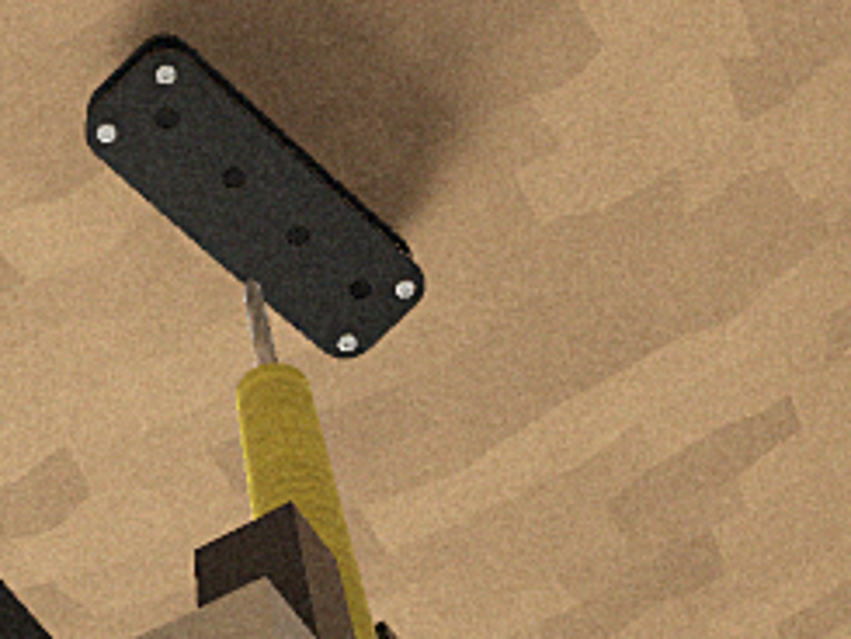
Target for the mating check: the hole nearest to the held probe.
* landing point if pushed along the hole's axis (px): (226, 164)
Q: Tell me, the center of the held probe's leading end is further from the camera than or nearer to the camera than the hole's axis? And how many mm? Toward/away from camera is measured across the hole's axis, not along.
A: 3.5 mm nearer
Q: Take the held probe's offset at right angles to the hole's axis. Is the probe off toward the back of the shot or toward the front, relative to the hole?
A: Toward the front
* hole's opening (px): (234, 178)
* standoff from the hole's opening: 62.1 mm
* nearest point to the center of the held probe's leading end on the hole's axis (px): (260, 296)
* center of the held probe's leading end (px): (249, 279)
